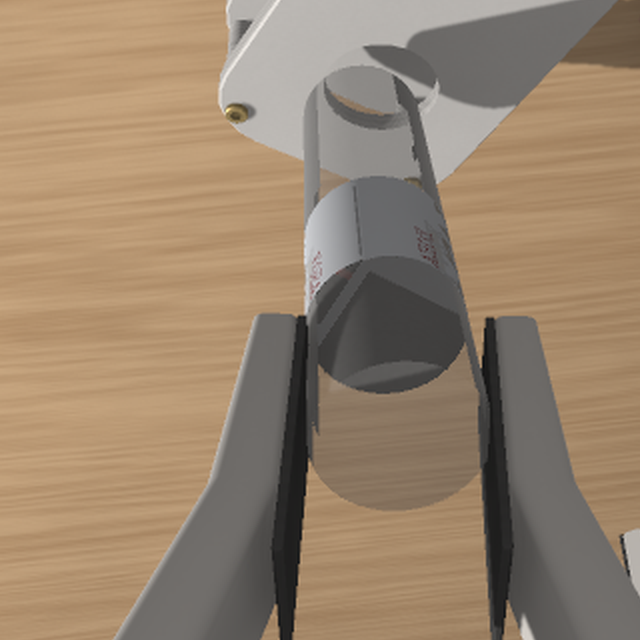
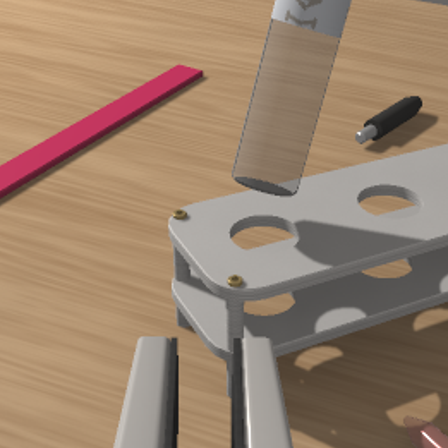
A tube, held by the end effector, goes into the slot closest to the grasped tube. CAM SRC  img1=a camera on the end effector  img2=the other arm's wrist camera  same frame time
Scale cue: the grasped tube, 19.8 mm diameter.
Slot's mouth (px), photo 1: [381, 88]
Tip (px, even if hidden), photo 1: [361, 118]
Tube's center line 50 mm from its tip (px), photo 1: [379, 257]
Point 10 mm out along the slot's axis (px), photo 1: [382, 128]
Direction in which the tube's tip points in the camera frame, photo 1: [-0.16, -0.51, 0.85]
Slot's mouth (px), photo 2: [264, 233]
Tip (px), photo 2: [263, 186]
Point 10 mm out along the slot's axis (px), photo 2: [265, 204]
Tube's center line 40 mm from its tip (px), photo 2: [301, 47]
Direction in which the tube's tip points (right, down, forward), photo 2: [-0.27, 0.91, 0.32]
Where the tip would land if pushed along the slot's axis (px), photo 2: [262, 223]
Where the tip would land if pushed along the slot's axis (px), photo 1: [361, 69]
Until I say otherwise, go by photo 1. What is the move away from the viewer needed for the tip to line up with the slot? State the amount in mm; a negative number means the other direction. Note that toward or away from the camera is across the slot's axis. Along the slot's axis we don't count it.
5
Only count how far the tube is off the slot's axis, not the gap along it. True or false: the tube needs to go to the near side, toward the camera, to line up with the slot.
False
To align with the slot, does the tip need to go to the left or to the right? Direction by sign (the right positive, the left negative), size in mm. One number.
4
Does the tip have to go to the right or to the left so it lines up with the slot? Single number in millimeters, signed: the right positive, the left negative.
4
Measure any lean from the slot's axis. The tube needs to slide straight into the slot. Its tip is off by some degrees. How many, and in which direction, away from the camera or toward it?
22.6 degrees, away from the camera.
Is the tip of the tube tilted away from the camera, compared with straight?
Yes
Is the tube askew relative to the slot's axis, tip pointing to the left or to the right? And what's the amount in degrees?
Left, 2.7°
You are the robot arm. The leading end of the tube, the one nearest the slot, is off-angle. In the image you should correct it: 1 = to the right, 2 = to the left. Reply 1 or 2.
1
